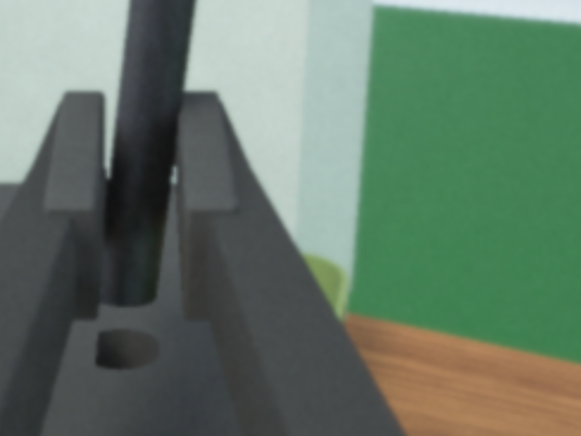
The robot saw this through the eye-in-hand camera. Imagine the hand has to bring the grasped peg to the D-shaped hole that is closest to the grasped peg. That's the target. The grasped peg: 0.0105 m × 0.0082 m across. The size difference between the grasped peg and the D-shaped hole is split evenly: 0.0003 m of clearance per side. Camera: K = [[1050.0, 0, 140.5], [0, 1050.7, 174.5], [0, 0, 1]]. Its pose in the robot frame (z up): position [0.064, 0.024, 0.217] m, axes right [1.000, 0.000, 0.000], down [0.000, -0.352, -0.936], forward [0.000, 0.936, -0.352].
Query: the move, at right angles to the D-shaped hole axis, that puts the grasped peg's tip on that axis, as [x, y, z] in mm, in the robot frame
[0.3, 3.3, 0.0]
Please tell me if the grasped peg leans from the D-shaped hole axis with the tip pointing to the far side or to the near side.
near side
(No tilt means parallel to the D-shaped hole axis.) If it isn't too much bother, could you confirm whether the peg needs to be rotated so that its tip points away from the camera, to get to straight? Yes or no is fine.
Yes
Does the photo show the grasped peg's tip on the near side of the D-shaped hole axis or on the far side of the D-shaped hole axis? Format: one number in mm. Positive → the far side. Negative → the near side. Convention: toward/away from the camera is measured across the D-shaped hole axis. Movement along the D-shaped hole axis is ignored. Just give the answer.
-3.3
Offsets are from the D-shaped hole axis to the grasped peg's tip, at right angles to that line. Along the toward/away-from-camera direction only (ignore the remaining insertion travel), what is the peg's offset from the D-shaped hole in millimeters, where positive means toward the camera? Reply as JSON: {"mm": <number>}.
{"mm": 3.3}
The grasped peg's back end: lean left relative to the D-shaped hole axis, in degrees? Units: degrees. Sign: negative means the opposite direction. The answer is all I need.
-7
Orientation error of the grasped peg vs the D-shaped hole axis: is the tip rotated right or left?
left
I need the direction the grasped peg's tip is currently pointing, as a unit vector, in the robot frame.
[-0.12, -0.11, -0.99]
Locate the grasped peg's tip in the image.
(117, 291)
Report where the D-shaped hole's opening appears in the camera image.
(120, 348)
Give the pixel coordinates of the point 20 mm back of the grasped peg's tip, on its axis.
(135, 143)
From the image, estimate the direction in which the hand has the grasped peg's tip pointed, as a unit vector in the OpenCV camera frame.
[-0.12, 0.96, 0.25]
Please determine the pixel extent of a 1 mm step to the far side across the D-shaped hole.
3.7
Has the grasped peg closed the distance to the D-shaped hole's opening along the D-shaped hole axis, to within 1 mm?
no
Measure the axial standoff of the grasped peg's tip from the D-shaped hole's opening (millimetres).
10.3
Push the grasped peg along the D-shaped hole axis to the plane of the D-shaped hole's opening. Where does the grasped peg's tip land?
(117, 360)
